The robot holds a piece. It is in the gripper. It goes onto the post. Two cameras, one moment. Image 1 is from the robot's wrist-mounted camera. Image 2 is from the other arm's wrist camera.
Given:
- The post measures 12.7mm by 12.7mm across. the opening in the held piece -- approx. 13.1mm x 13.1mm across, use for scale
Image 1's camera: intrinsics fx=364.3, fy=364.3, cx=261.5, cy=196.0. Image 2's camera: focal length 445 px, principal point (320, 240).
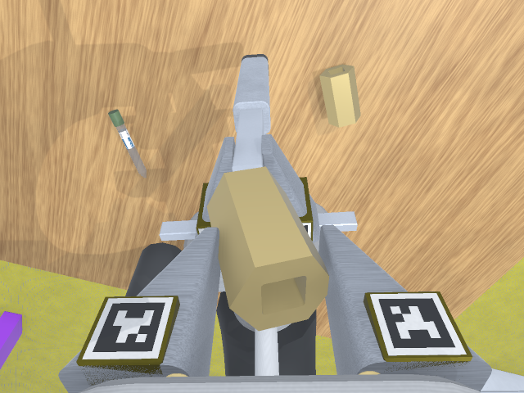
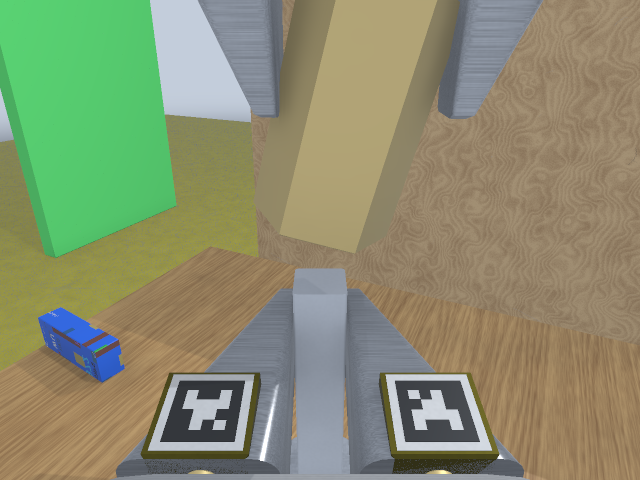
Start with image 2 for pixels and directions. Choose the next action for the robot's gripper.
Swing the piece's rear end 14.5° to the left, pivoting on its leading end. Twist it 2.5° anticlockwise, as seen from its rear end. Then push it straight on.
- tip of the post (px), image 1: (248, 178)
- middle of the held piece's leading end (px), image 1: (246, 199)
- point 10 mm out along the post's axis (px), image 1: (247, 191)
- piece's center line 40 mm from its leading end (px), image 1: (275, 273)
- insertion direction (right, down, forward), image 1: [0.00, -0.58, 0.82]
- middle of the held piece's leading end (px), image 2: (319, 220)
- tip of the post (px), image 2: (319, 280)
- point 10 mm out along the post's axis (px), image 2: (319, 243)
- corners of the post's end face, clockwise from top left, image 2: (295, 268), (344, 268), (347, 294), (292, 294)
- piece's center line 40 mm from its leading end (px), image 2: (371, 34)
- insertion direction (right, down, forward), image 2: [0.00, 0.91, 0.41]
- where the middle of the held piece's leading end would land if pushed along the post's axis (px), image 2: (319, 280)
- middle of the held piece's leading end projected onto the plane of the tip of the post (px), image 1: (248, 177)
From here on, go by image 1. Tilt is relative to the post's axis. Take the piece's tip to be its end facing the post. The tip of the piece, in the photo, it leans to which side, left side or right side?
left
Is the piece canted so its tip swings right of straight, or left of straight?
Left
